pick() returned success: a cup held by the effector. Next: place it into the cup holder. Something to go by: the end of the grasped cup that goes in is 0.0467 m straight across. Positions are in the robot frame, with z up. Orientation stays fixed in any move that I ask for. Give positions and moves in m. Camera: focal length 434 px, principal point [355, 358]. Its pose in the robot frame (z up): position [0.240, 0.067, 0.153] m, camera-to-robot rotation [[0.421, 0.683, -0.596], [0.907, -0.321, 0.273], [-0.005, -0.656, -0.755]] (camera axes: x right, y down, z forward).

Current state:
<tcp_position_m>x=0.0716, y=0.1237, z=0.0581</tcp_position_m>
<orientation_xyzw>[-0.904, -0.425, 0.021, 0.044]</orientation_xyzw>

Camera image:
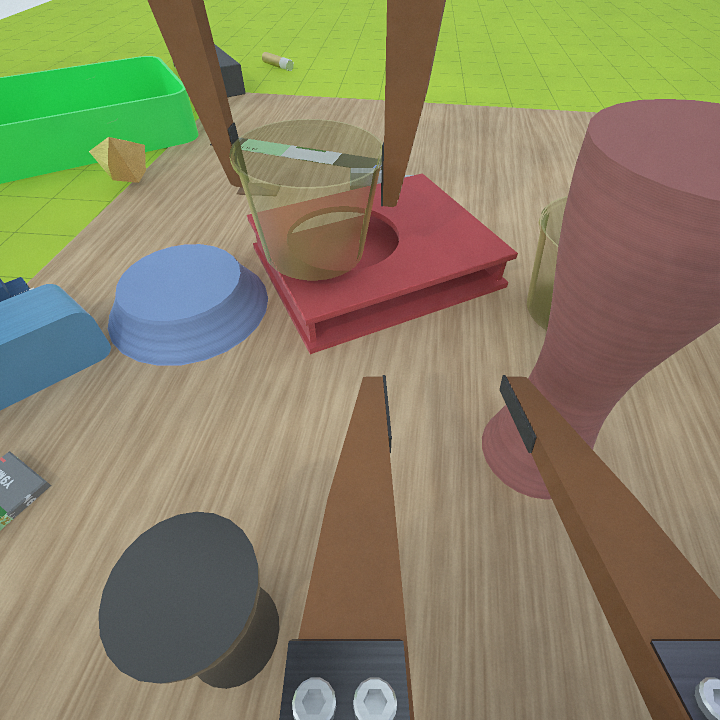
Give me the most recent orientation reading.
[-0.904, -0.425, 0.021, 0.044]

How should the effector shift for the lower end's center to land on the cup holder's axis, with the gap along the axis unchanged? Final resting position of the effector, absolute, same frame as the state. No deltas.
x=0.0563, y=0.1453, z=0.0581

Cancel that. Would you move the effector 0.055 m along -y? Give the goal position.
x=0.0716, y=0.0687, z=0.0581
